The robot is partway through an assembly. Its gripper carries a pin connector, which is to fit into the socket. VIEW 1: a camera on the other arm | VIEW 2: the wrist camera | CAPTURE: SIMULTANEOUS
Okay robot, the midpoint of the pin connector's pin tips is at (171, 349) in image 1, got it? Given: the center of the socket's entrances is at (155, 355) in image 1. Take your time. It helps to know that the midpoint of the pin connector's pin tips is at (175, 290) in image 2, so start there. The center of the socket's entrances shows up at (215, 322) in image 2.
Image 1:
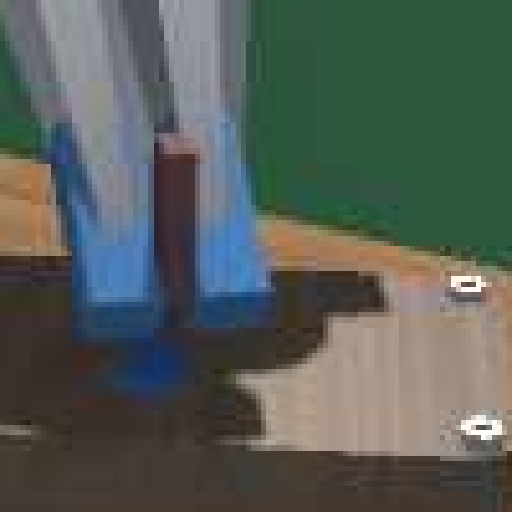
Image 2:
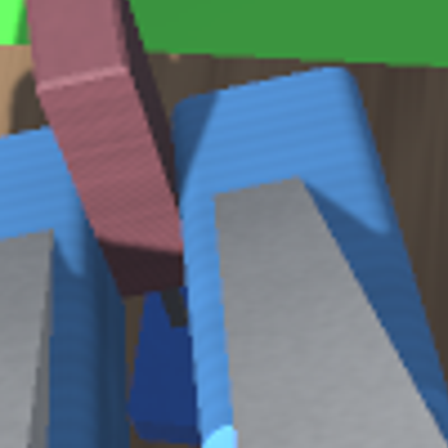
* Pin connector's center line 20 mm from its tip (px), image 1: (173, 219)
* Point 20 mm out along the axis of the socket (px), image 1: (157, 226)
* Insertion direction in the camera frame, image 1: [-0.04, 0.88, 0.48]
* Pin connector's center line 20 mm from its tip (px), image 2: (113, 122)
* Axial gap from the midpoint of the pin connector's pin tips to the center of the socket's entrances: 2 mm
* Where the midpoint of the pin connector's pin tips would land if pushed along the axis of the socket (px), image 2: (179, 302)
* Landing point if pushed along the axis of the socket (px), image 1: (171, 359)
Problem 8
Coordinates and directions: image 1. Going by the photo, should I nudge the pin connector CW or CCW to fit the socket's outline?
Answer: Nudge it 17° CW.
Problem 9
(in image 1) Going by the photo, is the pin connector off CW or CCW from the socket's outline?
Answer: It's off 17° CCW.
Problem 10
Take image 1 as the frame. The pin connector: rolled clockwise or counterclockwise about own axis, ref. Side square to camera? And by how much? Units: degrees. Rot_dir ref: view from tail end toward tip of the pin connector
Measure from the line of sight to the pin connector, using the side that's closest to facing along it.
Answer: Hard to tell from this view: probably between 8 degrees clockwise and 65 degrees counterclockwise. A closer look or another angle would help.
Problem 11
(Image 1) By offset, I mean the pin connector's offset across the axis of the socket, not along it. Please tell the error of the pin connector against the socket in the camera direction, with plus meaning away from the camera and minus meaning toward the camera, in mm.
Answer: -1 mm
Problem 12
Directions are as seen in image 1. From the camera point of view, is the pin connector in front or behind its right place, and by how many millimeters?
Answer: In front, 1 mm
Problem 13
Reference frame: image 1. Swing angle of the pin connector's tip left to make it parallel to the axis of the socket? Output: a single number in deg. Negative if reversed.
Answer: 0
